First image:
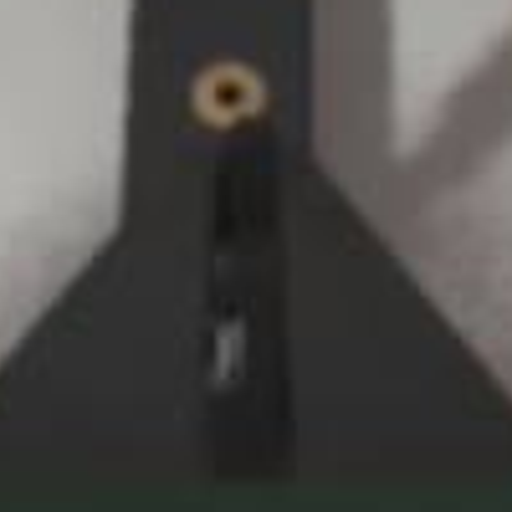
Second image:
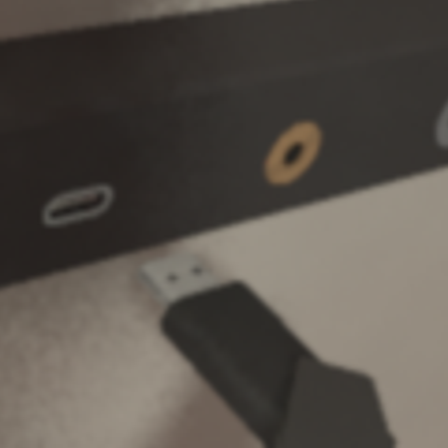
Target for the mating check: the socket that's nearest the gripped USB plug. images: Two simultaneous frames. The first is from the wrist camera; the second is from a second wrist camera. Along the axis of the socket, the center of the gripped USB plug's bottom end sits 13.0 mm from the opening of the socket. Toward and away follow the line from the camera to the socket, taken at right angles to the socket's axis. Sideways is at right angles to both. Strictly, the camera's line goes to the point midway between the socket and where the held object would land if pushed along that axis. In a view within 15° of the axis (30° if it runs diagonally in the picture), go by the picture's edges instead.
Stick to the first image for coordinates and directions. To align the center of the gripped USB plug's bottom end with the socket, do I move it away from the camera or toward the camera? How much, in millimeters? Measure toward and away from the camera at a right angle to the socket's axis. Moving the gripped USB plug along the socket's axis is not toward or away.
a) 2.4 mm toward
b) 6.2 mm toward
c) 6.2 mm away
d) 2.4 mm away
a

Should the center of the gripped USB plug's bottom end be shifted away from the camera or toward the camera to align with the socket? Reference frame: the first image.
Toward

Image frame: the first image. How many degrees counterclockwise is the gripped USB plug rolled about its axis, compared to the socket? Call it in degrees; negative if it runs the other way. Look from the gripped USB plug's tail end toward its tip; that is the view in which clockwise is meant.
0
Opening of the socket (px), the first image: (223, 353)
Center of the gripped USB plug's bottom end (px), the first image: (222, 295)
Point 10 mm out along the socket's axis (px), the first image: (223, 323)
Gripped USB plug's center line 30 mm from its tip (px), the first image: (249, 182)
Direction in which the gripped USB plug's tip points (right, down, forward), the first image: [-0.11, 0.50, 0.86]
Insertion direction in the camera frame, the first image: [-0.01, 0.51, 0.86]
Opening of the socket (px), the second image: (78, 205)
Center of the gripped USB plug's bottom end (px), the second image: (163, 263)
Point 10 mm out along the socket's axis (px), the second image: (131, 253)
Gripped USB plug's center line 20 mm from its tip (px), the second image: (275, 383)
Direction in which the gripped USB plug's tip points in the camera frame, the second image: [-0.61, -0.63, 0.48]
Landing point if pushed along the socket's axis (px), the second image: (94, 200)
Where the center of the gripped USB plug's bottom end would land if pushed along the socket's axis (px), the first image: (223, 335)

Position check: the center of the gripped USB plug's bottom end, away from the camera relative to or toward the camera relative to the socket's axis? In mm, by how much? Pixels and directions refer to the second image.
Away, 1.7 mm

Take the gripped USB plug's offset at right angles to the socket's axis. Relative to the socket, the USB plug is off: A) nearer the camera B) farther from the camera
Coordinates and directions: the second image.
B

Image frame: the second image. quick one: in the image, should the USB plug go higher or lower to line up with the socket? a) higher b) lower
b

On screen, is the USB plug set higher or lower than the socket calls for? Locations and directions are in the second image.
higher

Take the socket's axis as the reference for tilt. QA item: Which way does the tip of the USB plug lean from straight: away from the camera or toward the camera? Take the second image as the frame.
The tip leans 4° toward the camera.

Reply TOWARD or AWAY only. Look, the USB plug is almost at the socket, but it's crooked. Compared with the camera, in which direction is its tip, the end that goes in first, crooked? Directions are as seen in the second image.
TOWARD
